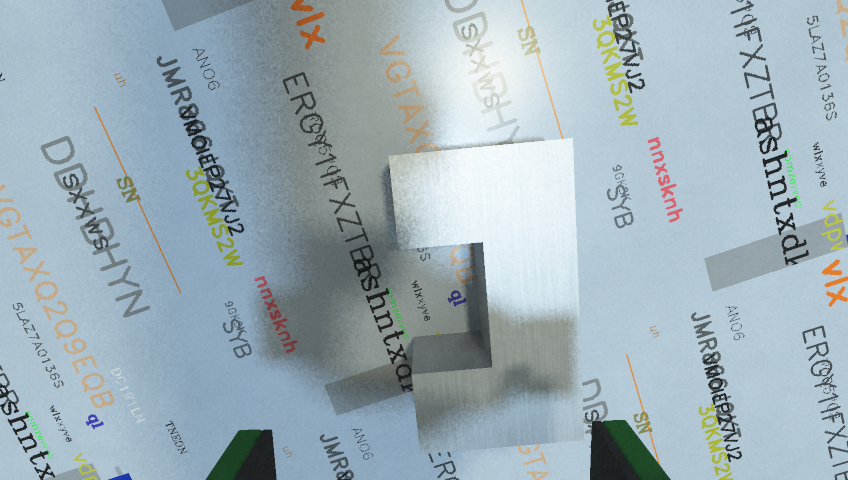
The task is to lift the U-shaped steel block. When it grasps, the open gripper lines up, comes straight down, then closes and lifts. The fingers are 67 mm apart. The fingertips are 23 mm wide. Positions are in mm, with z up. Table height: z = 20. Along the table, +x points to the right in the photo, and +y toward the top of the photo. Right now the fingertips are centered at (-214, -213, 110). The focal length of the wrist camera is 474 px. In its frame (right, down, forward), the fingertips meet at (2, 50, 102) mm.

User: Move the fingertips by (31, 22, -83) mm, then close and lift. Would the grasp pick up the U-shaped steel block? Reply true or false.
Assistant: true

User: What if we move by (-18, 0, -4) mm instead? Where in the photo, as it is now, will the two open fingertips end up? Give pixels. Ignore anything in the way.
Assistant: (200, 465) and (501, 458)

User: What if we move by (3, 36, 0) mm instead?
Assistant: (282, 315) and (616, 306)

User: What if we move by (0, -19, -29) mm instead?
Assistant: (311, 467) and (550, 461)
